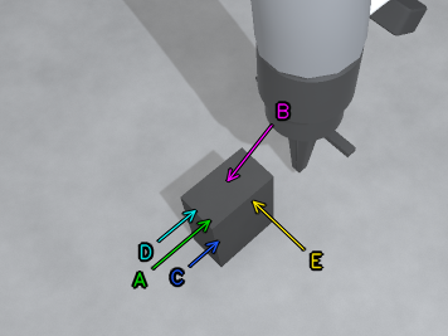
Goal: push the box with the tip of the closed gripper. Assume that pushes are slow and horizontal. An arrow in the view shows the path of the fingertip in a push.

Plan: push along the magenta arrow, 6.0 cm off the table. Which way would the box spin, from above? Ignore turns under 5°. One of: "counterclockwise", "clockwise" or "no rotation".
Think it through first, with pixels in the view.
The push goes from (271, 125) to (228, 180).
In the view, it goes mostly down.
The center of mass is at (231, 210). Projected to the push's height, it's at (229, 199).
The push's line passes left of the center of mass.
Pushing down, left of the center of mass, turns it counterclockwise.
Answer: counterclockwise
